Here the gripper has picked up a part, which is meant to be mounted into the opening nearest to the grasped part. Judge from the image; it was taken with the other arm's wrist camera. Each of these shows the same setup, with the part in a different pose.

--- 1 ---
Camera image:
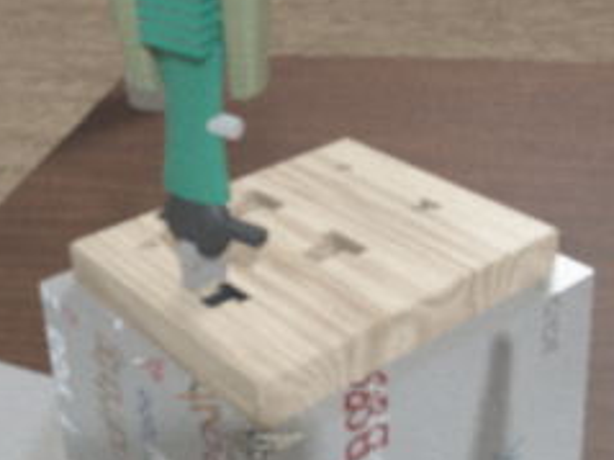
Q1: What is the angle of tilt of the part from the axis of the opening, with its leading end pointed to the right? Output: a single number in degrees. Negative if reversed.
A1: -2

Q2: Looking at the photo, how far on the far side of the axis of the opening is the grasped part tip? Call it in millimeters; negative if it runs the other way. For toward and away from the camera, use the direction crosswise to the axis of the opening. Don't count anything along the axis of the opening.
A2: 5.4
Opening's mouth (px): (222, 297)
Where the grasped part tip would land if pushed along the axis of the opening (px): (201, 284)

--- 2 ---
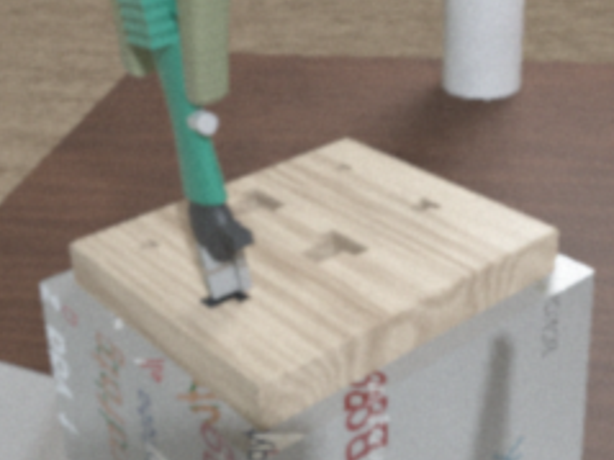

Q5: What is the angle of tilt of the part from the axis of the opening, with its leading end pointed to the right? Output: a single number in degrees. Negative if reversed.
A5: 8

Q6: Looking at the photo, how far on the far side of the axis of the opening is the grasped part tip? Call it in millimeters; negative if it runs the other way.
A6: 1.3
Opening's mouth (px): (222, 297)
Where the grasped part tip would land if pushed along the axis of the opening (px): (228, 292)

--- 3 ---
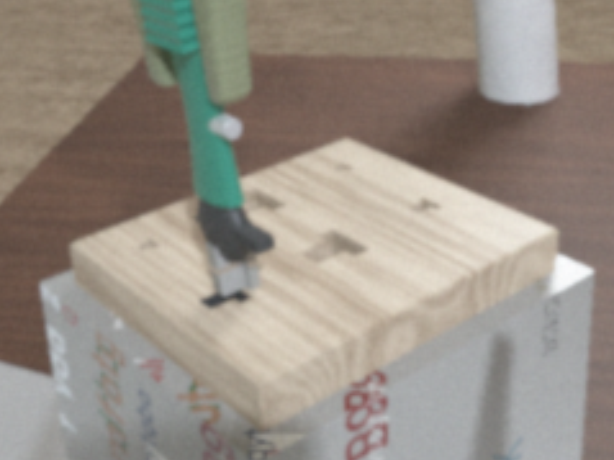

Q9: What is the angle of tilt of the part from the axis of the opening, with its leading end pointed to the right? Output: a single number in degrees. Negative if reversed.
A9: 5

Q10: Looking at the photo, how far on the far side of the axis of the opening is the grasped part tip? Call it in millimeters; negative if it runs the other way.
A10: 2.4
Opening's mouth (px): (222, 297)
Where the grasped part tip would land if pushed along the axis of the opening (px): (235, 289)

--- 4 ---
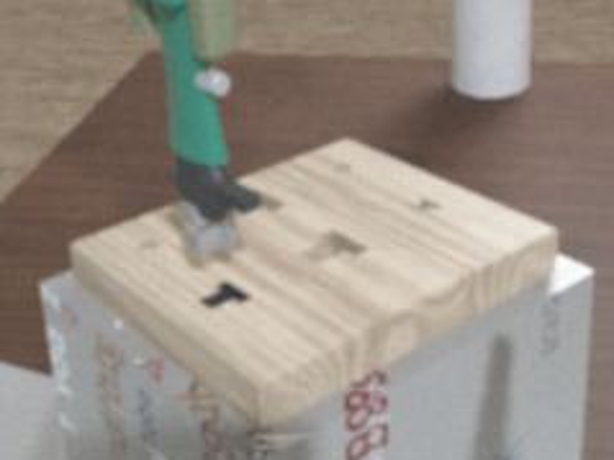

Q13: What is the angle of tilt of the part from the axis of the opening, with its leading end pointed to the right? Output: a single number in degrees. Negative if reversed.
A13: 2

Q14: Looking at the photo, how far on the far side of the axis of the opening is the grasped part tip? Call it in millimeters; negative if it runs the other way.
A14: 0.6
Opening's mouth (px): (222, 297)
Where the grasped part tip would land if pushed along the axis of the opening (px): (214, 296)

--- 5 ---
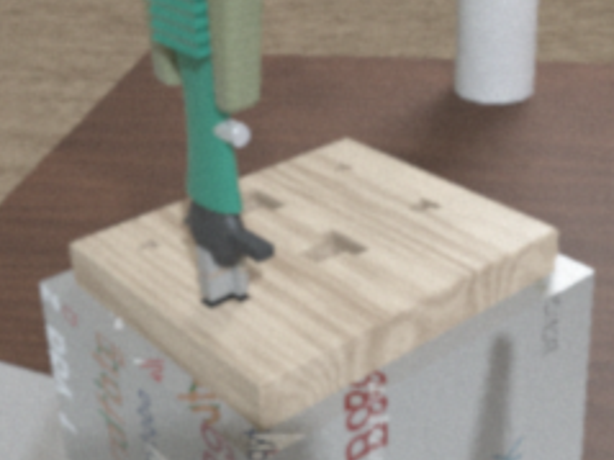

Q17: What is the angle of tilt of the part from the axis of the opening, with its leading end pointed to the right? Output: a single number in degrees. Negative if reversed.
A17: 0

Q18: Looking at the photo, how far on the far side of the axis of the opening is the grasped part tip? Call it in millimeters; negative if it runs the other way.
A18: 0.0
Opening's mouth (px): (222, 297)
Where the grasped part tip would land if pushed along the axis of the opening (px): (222, 297)

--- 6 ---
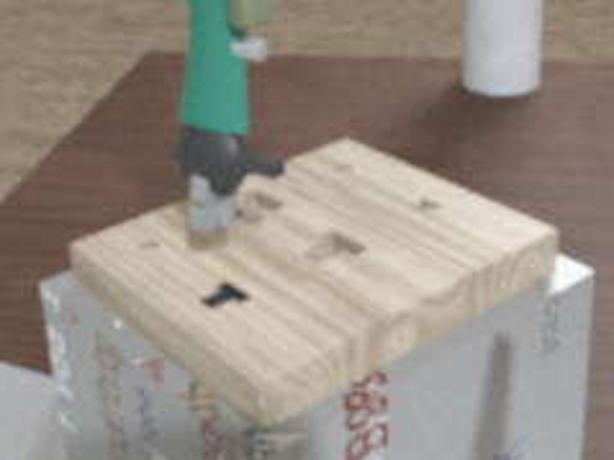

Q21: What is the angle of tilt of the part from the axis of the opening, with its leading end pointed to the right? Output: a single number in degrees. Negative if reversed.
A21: -7

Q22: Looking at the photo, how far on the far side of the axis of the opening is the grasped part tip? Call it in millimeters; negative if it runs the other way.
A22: 3.6
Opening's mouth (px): (222, 297)
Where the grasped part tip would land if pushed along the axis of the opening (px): (213, 287)

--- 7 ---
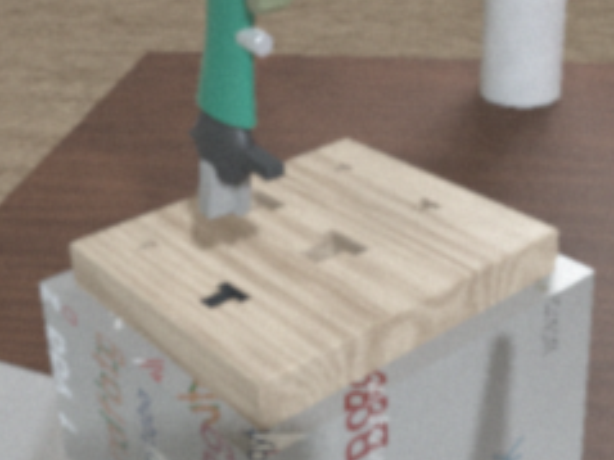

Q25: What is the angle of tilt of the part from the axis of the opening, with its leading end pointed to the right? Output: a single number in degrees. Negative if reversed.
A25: -6

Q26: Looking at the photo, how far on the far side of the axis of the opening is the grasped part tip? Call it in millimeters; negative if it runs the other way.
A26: -3.2
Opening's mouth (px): (222, 297)
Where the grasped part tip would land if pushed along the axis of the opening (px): (228, 305)

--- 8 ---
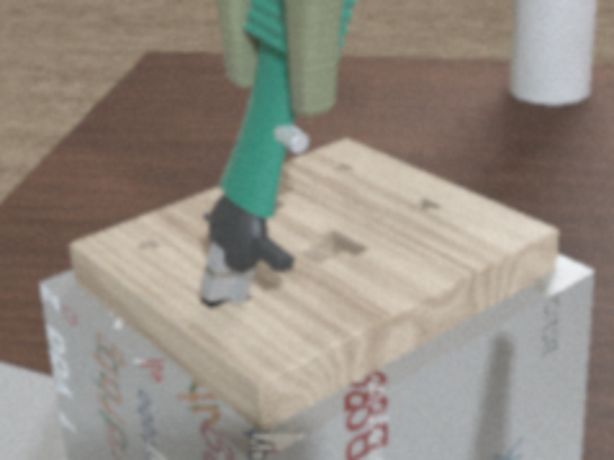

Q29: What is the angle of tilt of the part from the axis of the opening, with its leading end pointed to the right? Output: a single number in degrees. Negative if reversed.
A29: -19

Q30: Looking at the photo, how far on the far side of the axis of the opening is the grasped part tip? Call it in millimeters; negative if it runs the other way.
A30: -2.2
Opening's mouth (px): (222, 297)
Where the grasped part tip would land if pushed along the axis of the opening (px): (219, 303)
